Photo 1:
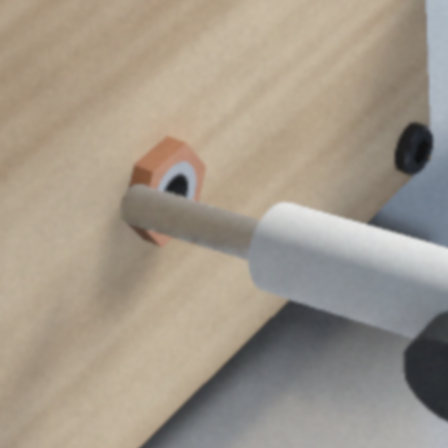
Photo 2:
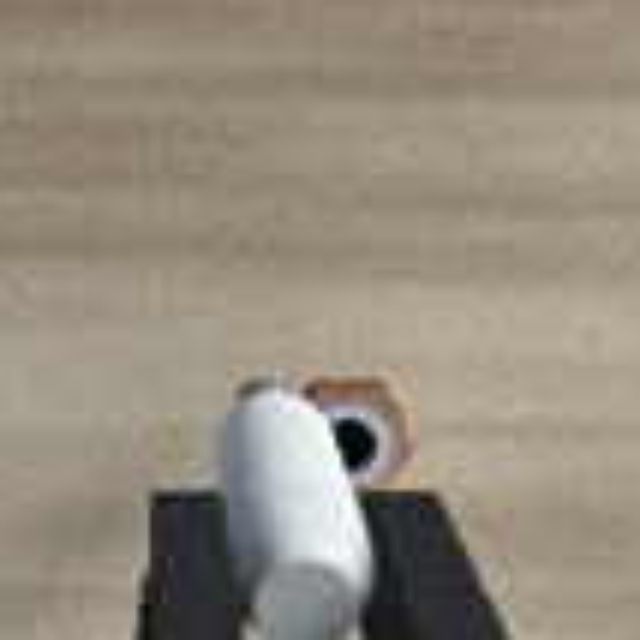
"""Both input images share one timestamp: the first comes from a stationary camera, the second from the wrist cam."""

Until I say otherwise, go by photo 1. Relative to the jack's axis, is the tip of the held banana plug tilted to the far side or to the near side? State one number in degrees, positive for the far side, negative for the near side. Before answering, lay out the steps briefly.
If it were straight, the held banana plug would be seen about 58° from end-on
It's seen about 52° from end-on
Its tail end leans 58 - 52 = 6° to the near side, so its tip points to the far side
Answer: +6
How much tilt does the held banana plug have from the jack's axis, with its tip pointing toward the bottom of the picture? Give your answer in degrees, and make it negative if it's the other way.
+3
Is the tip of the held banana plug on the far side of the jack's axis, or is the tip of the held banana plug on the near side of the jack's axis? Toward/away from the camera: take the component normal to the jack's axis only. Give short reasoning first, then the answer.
Photo 1: tip at [130, 203], jack at [174, 195]
Photo 2: tip at [262, 400], jack at [348, 446]
Let g be the gap along the axis, d the offset away from photo 1's camera, and s the offset downward in photo 1
s ≈ 2.3 mm
In photo 1 it looks -3.7 mm out along the axis: 0.86 g + 0.52 d = -3.7
In photo 2 it looks -5.5 mm out along the axis: 0.36 g + 0.85 d + 0.4 s = -5.5
Solving: g = 0.4 mm, d = -7.7 mm
Answer: near side
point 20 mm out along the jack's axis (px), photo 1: [341, 259]
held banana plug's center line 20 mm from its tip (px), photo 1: [294, 252]
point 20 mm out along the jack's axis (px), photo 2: [380, 542]
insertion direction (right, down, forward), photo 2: [0.00, -0.29, 0.96]
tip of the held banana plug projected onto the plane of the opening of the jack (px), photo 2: [262, 398]
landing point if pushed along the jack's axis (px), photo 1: [127, 202]
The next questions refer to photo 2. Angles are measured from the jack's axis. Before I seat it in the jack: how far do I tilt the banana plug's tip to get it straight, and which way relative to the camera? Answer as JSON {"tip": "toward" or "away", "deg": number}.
{"tip": "toward", "deg": 7}
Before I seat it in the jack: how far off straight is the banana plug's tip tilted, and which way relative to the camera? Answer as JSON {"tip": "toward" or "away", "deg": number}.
{"tip": "away", "deg": 7}
